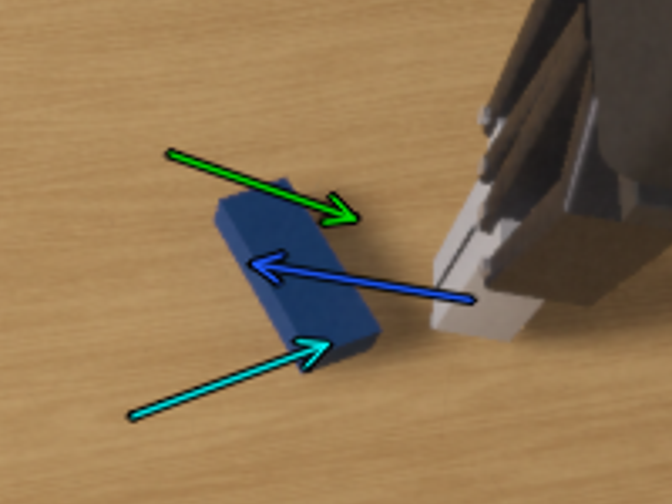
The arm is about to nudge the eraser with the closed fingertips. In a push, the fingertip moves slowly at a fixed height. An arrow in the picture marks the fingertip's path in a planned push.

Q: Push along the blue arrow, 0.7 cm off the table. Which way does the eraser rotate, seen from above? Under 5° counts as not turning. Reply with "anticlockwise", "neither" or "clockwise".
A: clockwise
